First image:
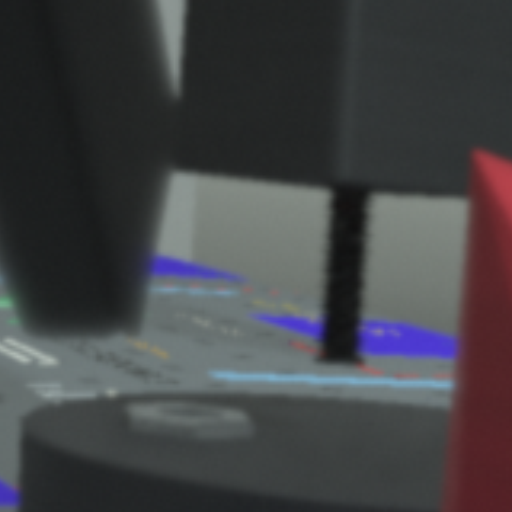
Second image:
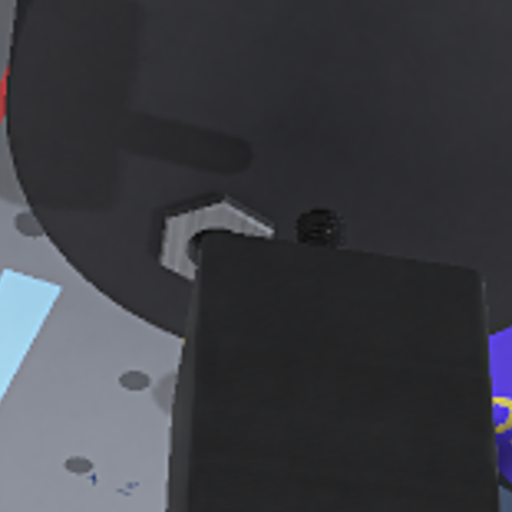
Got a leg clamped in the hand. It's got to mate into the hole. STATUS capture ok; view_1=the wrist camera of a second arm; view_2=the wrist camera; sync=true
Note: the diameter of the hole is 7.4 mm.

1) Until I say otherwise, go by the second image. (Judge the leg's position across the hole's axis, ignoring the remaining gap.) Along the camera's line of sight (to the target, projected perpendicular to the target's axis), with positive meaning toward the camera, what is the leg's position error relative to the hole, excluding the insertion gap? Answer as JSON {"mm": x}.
{"mm": 9.9}
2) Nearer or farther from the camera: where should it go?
farther
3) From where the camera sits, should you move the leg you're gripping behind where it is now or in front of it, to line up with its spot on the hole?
Behind
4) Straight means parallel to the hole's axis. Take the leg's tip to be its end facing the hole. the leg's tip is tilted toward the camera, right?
no
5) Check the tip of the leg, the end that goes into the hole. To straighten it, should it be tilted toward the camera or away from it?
Toward the camera
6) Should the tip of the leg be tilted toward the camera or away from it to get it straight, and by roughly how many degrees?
Toward the camera, 2.5°
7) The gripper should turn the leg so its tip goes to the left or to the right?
So the tip goes to the left.
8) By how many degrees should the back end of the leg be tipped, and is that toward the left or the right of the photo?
2.9°, toward the right.
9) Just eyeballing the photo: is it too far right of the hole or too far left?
It's too far right.
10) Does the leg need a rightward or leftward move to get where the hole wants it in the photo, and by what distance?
Leftward, 12.4 mm
